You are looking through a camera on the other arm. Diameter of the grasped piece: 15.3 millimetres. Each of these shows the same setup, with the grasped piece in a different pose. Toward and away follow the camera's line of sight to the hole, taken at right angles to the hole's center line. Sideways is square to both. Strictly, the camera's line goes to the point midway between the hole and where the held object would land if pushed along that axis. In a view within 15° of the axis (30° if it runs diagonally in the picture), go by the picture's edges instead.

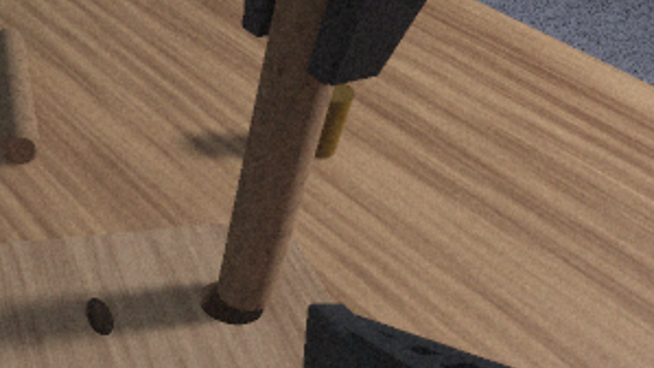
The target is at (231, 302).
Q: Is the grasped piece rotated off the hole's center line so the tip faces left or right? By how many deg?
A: Right, 2 degrees
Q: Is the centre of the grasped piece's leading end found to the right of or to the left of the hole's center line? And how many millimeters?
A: Right, 3 mm
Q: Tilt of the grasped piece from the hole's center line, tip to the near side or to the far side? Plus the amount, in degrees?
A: Far side, 2 degrees
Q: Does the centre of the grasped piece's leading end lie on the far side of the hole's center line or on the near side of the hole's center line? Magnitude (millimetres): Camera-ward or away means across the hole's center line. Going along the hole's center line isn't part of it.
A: Far side, 3 mm
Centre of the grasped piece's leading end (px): (244, 295)
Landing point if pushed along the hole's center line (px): (243, 298)

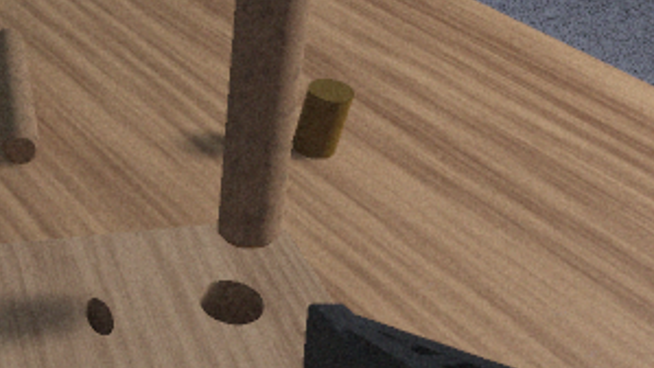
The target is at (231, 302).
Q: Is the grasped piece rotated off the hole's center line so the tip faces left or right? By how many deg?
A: Right, 8 degrees
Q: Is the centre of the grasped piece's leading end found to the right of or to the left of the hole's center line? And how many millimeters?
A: 0 mm
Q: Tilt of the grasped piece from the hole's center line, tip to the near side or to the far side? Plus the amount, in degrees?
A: Near side, 9 degrees
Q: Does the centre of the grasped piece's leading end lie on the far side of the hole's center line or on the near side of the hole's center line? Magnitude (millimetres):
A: Far side, 1 mm
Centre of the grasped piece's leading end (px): (247, 238)
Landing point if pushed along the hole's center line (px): (231, 299)

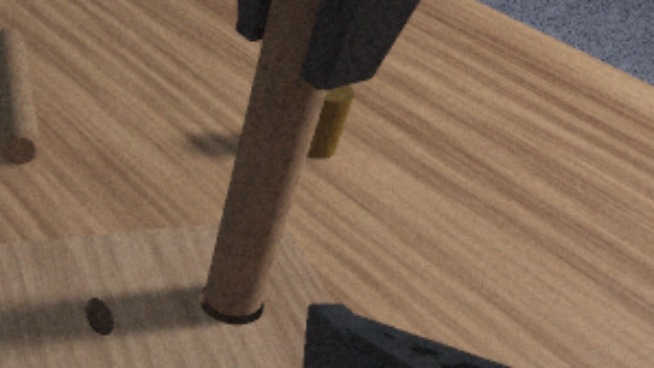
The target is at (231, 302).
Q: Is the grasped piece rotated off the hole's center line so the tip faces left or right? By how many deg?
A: 0 degrees
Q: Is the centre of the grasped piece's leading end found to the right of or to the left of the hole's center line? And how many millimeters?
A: 0 mm
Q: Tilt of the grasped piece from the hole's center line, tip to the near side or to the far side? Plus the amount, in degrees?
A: 0 degrees
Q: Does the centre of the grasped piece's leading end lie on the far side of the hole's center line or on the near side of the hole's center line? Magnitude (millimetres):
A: 0 mm
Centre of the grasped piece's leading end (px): (231, 301)
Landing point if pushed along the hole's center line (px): (231, 302)

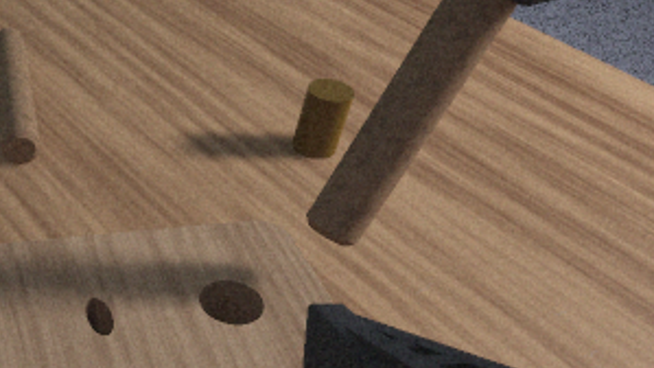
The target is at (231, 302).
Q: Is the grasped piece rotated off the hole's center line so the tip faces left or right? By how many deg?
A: Left, 15 degrees
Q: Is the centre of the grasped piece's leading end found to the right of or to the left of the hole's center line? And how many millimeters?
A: Right, 19 mm
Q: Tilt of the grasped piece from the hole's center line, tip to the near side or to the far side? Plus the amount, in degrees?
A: Near side, 26 degrees
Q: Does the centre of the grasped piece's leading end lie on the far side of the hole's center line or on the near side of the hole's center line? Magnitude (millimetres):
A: Far side, 21 mm
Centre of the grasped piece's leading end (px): (327, 235)
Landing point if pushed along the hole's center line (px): (313, 273)

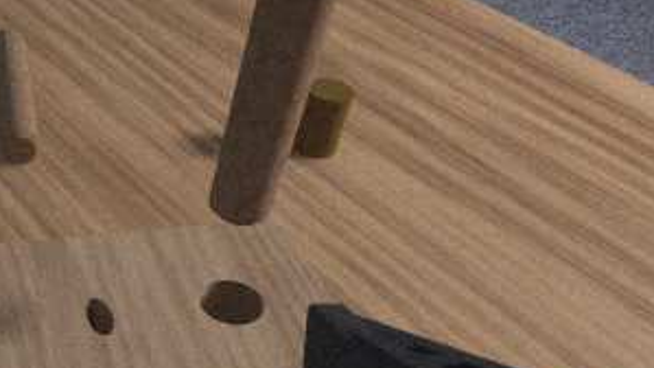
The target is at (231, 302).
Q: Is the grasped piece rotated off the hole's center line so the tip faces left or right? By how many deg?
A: Left, 1 degree
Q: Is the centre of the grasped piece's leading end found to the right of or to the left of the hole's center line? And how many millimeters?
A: Left, 4 mm
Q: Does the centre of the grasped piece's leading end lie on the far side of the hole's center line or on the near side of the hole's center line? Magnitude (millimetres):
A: Far side, 1 mm
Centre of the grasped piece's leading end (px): (237, 211)
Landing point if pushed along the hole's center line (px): (217, 294)

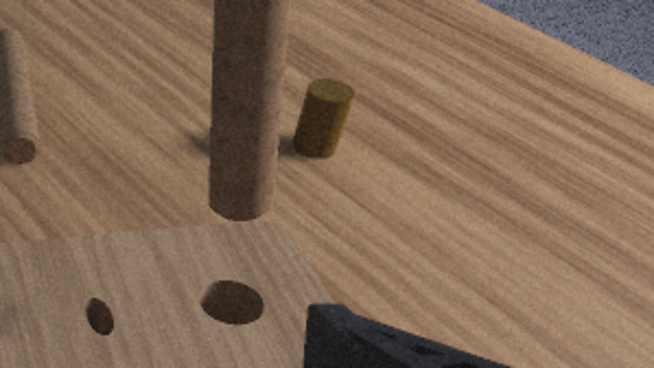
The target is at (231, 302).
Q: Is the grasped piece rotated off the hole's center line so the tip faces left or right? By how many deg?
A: Right, 9 degrees
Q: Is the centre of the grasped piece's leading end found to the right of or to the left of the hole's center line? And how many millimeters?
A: Left, 4 mm
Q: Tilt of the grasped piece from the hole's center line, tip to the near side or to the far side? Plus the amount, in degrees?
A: Near side, 5 degrees
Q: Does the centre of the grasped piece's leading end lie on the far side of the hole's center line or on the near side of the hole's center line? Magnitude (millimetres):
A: Far side, 1 mm
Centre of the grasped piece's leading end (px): (240, 209)
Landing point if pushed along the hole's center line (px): (218, 297)

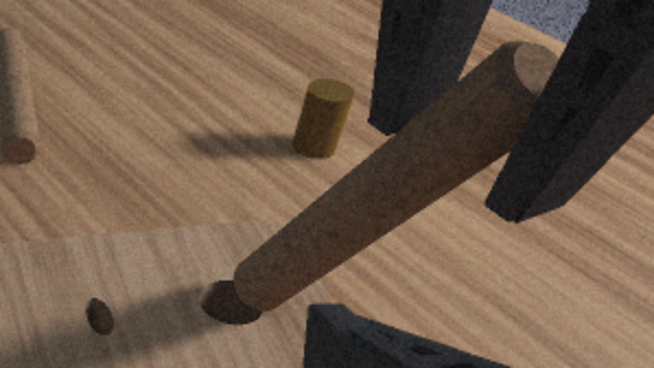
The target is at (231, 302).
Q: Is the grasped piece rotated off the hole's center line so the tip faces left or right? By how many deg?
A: Left, 21 degrees
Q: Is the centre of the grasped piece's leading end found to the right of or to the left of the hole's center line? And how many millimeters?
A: Right, 5 mm
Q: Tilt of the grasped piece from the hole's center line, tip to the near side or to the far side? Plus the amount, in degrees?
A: Far side, 19 degrees
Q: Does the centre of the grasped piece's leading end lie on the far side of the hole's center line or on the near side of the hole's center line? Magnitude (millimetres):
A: Far side, 5 mm
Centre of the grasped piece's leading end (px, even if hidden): (255, 287)
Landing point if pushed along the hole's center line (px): (253, 294)

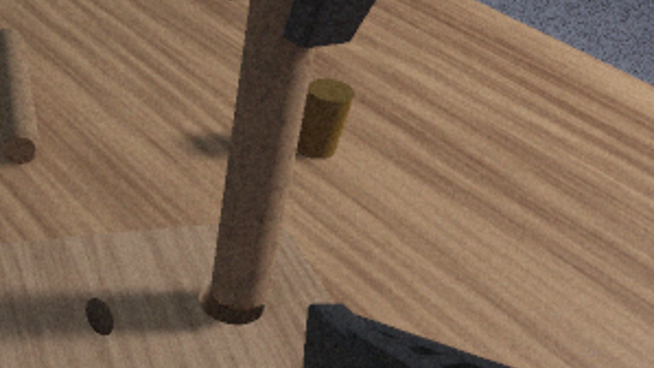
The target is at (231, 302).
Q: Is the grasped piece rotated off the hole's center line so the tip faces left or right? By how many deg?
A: Right, 6 degrees
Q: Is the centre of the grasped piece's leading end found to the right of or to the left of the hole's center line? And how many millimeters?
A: Right, 2 mm
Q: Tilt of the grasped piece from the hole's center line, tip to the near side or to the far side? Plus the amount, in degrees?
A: Near side, 12 degrees
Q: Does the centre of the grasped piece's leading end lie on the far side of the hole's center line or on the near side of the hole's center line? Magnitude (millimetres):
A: Near side, 2 mm
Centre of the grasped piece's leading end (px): (238, 299)
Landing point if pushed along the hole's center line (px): (236, 307)
